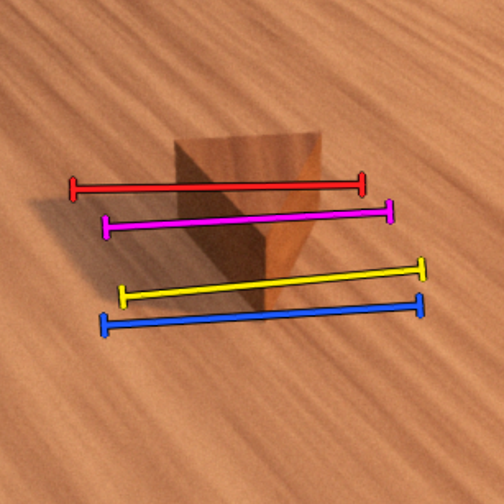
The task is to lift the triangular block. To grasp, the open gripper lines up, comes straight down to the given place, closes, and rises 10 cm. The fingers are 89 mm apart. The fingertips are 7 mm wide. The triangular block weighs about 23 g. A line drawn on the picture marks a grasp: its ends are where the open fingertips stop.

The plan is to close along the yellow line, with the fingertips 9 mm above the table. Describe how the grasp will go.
It's held firmly, and lifts cleanly.
